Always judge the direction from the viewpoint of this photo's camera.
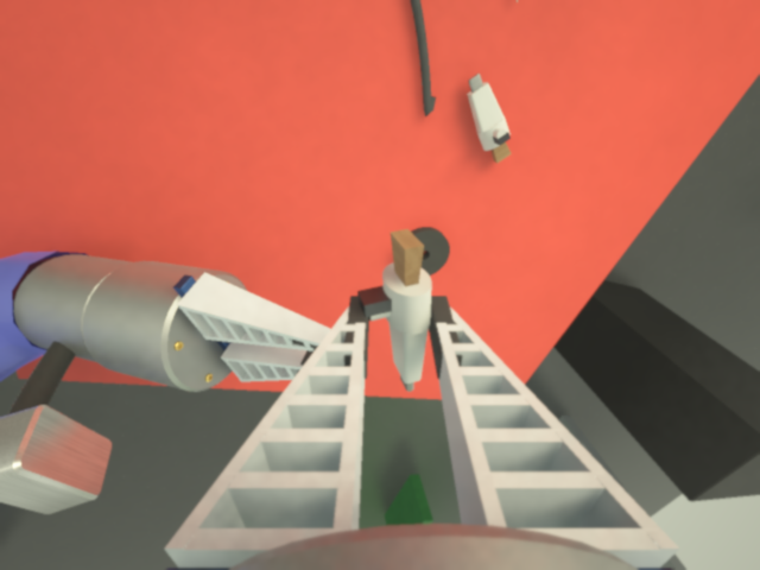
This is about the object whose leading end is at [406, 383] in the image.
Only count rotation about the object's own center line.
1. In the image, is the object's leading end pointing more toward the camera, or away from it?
away
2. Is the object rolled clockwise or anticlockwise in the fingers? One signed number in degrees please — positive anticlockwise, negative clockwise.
18
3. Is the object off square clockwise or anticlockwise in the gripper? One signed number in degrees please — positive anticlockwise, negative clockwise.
18
